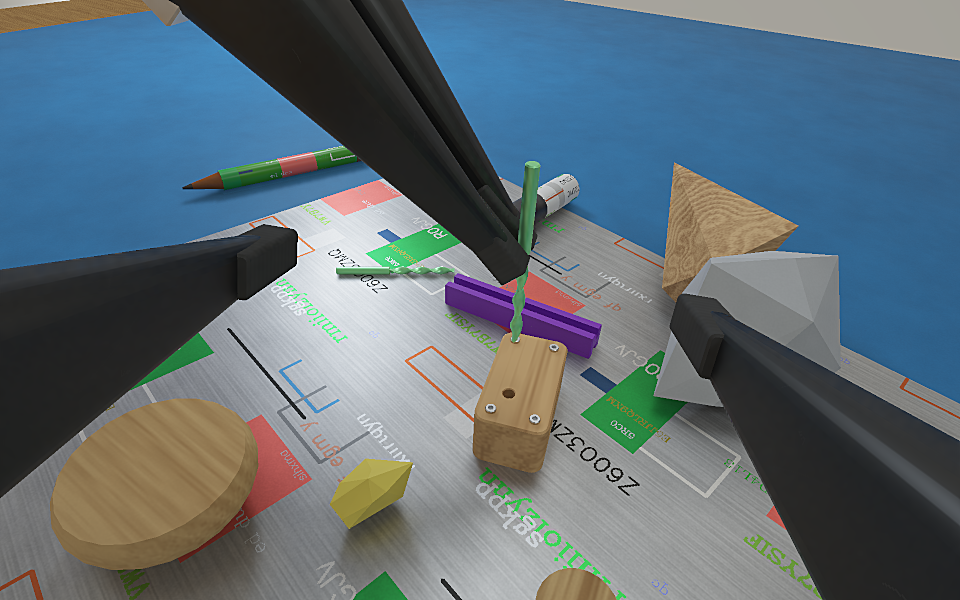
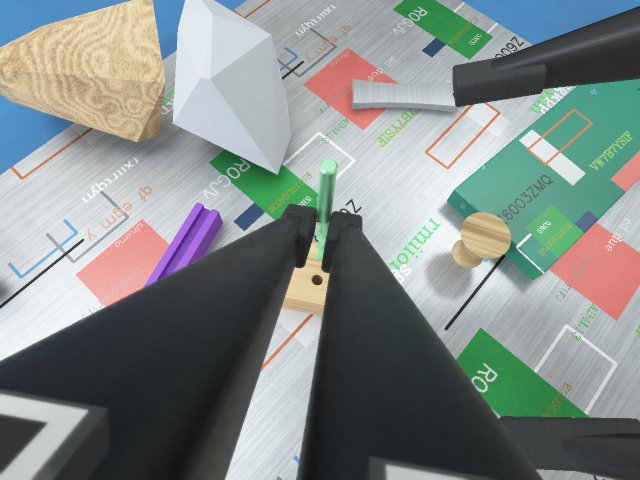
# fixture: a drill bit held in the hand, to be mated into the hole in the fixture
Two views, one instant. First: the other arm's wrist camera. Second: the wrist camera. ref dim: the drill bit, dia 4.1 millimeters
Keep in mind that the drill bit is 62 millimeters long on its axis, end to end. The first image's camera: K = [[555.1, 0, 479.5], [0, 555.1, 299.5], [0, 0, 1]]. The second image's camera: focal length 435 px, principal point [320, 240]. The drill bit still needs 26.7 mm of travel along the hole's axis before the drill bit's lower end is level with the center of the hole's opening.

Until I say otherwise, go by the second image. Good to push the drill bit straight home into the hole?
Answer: Yes. It's lined up and straight, so guide it straight in.
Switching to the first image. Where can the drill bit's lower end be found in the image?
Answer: [514, 338]
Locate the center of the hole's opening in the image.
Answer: [508, 393]
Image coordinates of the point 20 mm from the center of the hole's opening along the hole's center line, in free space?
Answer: [513, 353]
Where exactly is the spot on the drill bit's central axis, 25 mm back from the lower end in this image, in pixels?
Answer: [521, 277]
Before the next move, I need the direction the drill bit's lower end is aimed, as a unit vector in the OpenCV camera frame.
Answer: [-0.04, 0.79, 0.61]
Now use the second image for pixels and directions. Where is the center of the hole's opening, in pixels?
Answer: [317, 279]
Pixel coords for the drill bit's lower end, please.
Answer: [319, 257]
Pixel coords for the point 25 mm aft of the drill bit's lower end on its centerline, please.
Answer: [322, 230]
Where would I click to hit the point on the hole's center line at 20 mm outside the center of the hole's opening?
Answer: [319, 264]
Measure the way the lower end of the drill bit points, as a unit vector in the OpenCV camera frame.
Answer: [-0.03, 0.38, 0.93]
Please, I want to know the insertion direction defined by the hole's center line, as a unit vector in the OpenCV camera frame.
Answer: [-0.03, 0.38, 0.93]
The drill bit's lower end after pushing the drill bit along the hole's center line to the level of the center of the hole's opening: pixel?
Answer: [317, 279]
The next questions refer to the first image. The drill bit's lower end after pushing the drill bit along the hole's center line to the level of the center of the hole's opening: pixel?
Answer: [508, 393]
